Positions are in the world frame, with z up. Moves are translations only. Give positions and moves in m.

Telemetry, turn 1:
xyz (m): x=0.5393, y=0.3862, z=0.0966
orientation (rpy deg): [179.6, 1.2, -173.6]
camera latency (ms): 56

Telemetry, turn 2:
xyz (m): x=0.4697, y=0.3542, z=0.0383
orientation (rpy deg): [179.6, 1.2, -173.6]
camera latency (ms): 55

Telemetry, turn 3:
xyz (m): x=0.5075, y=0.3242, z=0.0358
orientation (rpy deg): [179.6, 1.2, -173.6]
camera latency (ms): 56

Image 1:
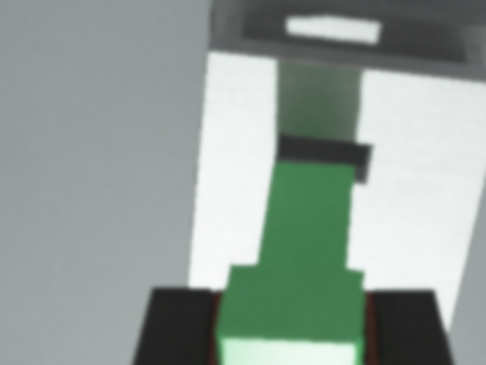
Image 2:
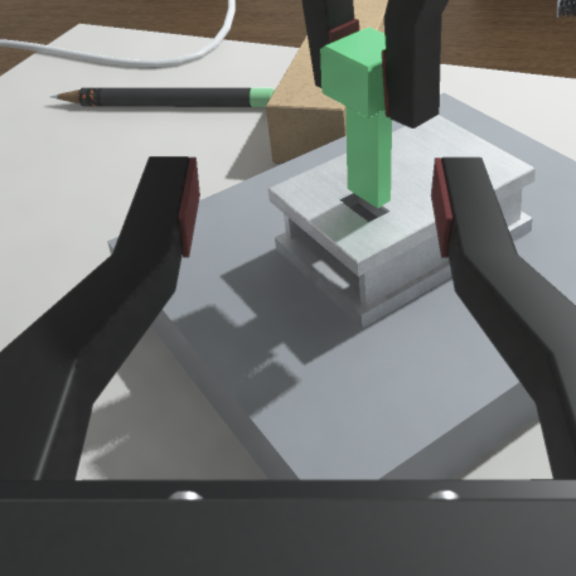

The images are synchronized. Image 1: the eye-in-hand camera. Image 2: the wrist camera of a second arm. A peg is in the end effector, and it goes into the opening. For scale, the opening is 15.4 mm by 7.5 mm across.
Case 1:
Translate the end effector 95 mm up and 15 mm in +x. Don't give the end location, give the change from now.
x=0.0150, y=0.0000, z=0.0950
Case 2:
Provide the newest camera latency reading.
56 ms
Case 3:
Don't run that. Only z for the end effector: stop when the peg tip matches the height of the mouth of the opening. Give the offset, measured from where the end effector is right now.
x=0.0000, y=0.0000, z=-0.0040
